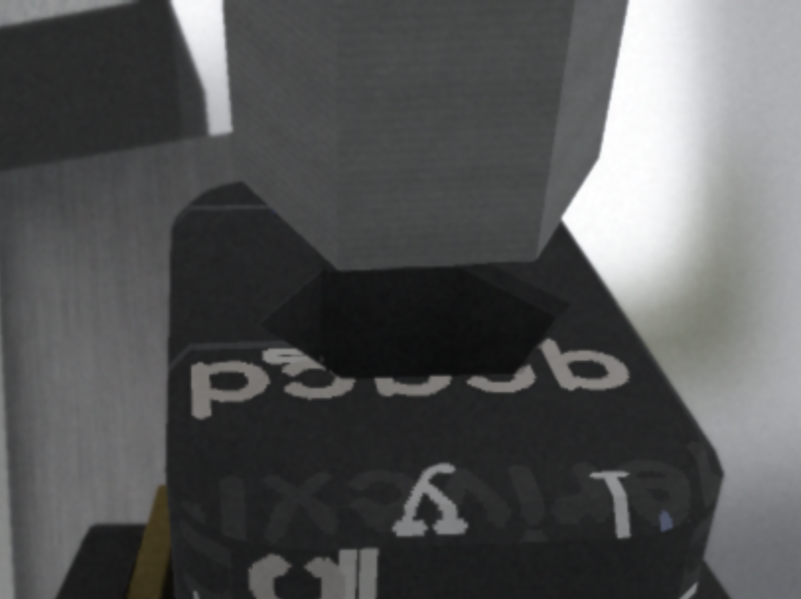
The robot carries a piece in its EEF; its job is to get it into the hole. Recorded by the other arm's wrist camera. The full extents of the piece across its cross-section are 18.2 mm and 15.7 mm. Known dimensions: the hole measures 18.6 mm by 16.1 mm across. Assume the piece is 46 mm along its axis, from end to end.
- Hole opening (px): (409,309)
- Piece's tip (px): (418,172)
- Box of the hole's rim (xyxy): [265, 255, 554, 372]
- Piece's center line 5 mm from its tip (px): (423,77)
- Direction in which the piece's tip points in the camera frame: [0.01, 0.61, 0.79]
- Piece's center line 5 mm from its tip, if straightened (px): (424,66)
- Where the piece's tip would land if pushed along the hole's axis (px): (406,375)
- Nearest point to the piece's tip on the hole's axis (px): (420,119)
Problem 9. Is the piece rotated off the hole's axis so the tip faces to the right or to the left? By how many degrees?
0.1° right
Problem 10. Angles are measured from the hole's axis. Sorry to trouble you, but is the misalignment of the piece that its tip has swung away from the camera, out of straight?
Yes
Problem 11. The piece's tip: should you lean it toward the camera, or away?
toward
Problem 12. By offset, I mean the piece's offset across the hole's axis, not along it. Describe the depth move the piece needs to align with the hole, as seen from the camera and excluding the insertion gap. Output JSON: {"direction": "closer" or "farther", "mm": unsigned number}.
{"direction": "farther", "mm": 8.6}
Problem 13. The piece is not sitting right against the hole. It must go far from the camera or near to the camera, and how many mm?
Far from the camera, by 8.6 mm.
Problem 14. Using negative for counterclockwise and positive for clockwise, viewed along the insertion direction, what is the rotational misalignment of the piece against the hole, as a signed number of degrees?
+1.7°
